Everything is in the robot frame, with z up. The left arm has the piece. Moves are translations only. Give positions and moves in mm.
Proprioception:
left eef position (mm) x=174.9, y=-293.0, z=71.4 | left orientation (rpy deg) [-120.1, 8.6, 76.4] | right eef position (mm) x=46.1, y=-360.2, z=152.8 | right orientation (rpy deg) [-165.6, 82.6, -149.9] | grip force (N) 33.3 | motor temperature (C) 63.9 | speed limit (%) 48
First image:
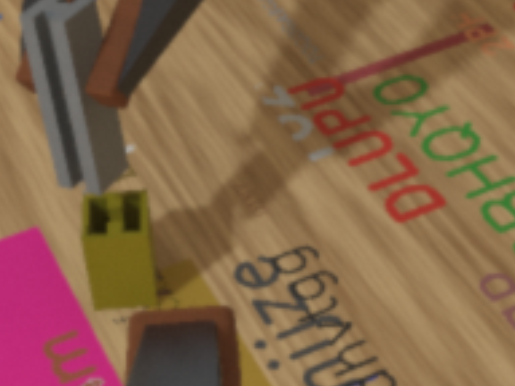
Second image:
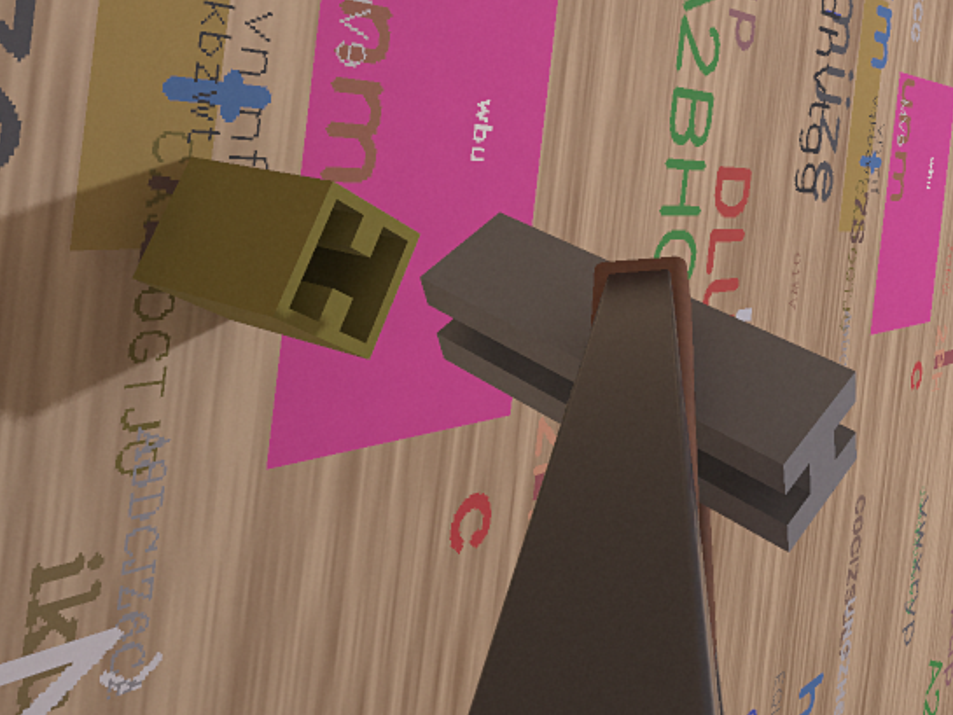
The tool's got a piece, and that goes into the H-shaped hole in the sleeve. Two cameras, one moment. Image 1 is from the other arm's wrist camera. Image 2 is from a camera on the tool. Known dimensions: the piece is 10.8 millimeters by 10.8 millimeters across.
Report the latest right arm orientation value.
[-165.6, 82.6, -149.9]
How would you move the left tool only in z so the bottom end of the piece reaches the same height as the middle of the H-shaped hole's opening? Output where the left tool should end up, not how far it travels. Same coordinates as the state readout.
x=174.9, y=-293.0, z=58.3
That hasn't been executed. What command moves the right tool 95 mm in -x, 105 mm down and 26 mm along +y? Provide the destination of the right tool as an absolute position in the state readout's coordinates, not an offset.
x=-48.9, y=-334.2, z=47.8
